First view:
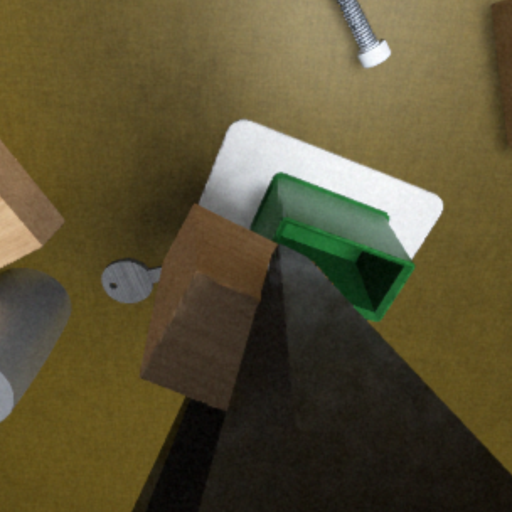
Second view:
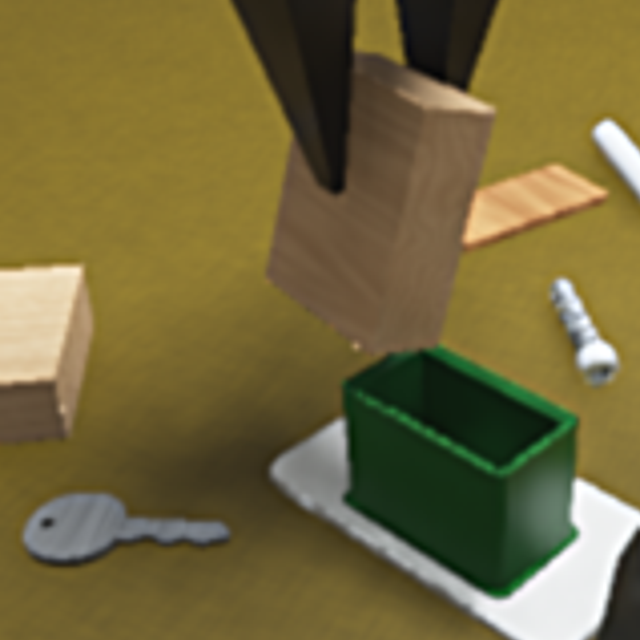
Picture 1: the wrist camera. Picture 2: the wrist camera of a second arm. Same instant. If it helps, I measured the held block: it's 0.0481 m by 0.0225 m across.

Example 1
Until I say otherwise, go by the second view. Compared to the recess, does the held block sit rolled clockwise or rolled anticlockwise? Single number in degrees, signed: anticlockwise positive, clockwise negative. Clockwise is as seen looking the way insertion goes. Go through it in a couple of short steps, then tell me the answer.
Across its leading end, its midline runs from (315, 316) to (381, 310)
Matched to the recess, that would run from (319, 318) to (377, 307)
So it's rolled about 8° clockwise
Answer: -8
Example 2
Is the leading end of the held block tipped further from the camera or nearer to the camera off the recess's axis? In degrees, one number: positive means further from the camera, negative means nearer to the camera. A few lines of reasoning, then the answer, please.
If it were straight, the held block would be seen about 58° from end-on
It's seen about 68° from end-on
Its tail end leans 68 - 58 = 10° further from the camera, so its leading end points nearer to the camera
Answer: -10
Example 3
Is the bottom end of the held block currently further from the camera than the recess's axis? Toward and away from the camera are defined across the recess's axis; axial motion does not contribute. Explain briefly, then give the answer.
The second view: leading end at (349, 313), recess at (458, 399)
The first view: leading end at (240, 261), recess at (334, 273)
Let g be the gap along the axis, d the offset away from the second view's camera, and s the offset to the right in the second view
s ≈ -27.2 mm
In the second view it looks 23.5 mm out along the axis: 0.81 g + 0.59 d + 0.03 s = 23.5
In the first view it looks -11.7 mm out along the axis: 0.61 g - 0.79 d - 0.1 s = -11.7
Solving: g = 10.7 mm, d = 26.5 mm
Answer: yes
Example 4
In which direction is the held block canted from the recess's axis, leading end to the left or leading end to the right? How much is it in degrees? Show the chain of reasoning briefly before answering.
Leading end at (349, 313)
50 mm back along its center line: (389, 132)
If it were straight, that would be at (336, 138)
The difference has a component of 51.8 px to the right
At about 4.07 px/mm, that's 51.8 / 4.07 = 12.7 mm
Its tail end leans asin(12.7 / 50) = 15° that way, so its leading end points to the left
Answer: 15 degrees left
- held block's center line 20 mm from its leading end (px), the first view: (248, 283)
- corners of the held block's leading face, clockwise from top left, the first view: (194, 204), (311, 261), (283, 314), (165, 260)
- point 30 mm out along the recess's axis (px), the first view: (350, 331)
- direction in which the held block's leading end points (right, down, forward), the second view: [-0.26, 0.90, 0.35]
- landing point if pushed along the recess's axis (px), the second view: (351, 346)
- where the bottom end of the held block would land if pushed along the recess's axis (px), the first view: (241, 244)
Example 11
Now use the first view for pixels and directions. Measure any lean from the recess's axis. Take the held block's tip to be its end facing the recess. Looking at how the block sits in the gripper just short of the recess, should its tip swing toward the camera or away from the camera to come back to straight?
Its tip should swing 14° toward the camera.
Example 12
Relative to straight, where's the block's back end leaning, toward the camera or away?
It's leaning toward the camera.
